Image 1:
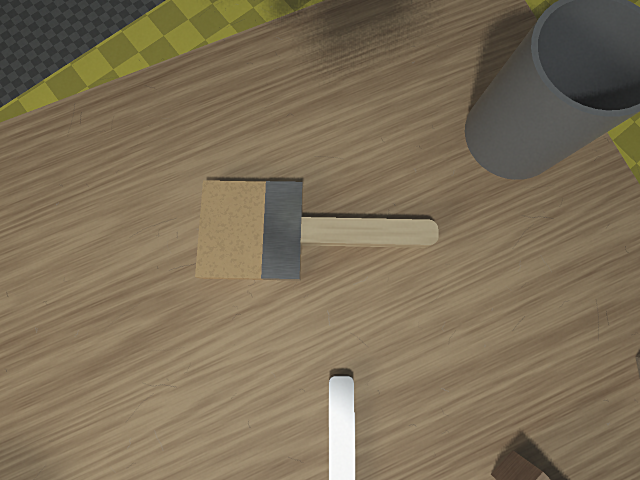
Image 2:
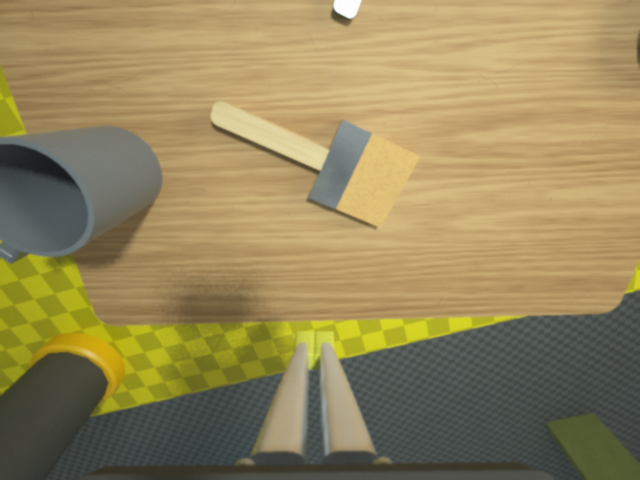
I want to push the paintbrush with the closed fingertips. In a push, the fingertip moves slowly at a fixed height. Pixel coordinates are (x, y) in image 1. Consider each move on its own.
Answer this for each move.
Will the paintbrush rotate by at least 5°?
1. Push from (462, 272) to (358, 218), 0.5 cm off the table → Yes
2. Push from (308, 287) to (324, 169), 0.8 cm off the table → Yes
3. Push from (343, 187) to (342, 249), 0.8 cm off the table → Yes
